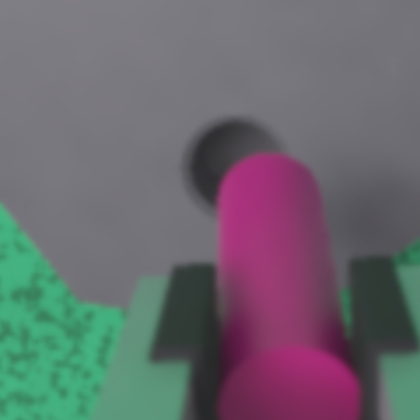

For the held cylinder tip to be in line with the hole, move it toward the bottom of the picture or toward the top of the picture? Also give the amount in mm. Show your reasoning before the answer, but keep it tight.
Tip at (270, 199), hole at (236, 170)
Gap along the axis ≈ 39.5 mm
Pushed straight in, it lands at (276, 149)
Its miss has a component of 21.1 px toward the top of the picture
Scale that way ≈ 4.59 px/mm
Offset = 21.1 / 4.59 = 4.6 mm
So: 4.6 mm down
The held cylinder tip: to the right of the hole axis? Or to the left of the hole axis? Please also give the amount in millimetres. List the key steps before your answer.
Tip at (270, 199), hole at (236, 170)
Gap along the axis ≈ 39.5 mm
Pushed straight in, it lands at (276, 149)
Its miss has a component of 39.6 px to the right
Scale that way ≈ 4.71 px/mm
Offset = 39.6 / 4.71 = 8.4 mm
So: 8.4 mm right
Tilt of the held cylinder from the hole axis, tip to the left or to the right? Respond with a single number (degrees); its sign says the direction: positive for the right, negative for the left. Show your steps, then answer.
Tip at (270, 199)
50 mm back along its center line: (285, 363)
If it were straight, that would be at (257, 302)
The difference has a component of 29.1 px to the right
At about 7.6 px/mm, that's 29.1 / 7.6 = 3.8 mm
Its rear end leans asin(3.8 / 50) = 4° that way, so its tip points to the left
So: -4
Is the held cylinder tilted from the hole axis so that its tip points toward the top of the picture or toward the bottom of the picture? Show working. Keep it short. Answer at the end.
Tip at (270, 199)
50 mm back along its center line: (285, 363)
If it were straight, that would be at (257, 302)
The difference has a component of 63.2 px toward the bottom of the picture
At about 7.04 px/mm, that's 63.2 / 7.04 = 9.0 mm
Its rear end leans asin(9.0 / 50) = 10° that way, so its tip points toward the top of the picture
So: Up
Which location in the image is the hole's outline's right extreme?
(284, 170)
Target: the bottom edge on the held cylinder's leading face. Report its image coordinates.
(269, 244)
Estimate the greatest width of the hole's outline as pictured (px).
96
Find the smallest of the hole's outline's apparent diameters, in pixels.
93
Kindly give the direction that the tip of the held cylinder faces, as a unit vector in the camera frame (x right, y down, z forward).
[-0.02, -0.46, 0.89]
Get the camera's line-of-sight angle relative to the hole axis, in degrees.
14
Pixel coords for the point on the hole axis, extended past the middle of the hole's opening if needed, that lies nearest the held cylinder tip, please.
(222, 224)
